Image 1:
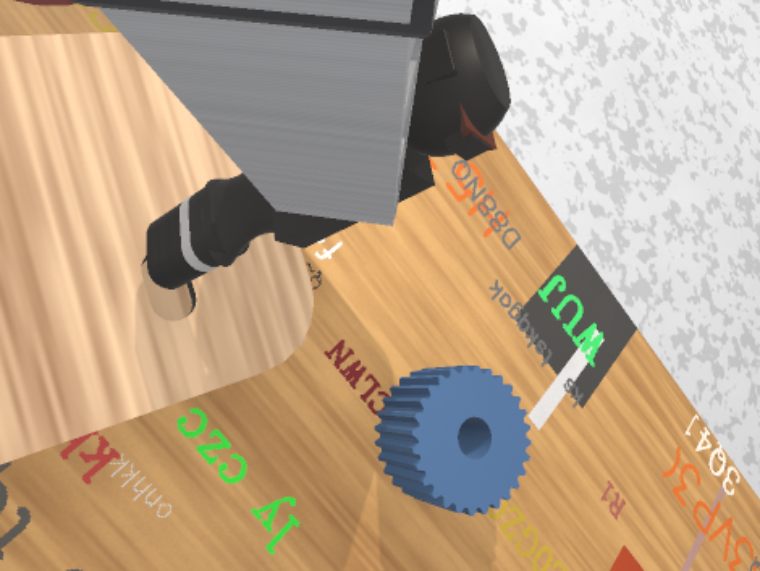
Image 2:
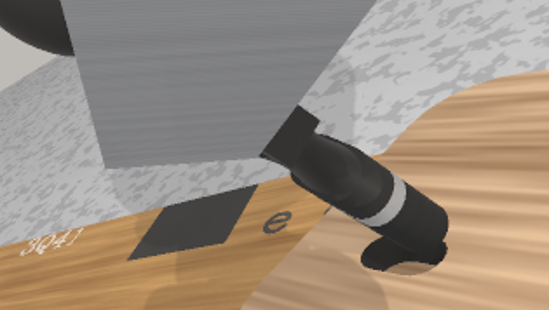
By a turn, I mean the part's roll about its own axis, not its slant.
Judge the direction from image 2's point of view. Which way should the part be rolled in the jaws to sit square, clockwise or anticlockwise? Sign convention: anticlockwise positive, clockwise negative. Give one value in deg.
-30

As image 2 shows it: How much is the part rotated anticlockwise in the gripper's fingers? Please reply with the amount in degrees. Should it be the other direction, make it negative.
30

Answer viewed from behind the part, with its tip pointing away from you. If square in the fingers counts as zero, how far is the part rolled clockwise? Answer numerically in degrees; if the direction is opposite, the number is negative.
-30

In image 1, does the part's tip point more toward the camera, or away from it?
away

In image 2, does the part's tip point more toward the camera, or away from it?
away
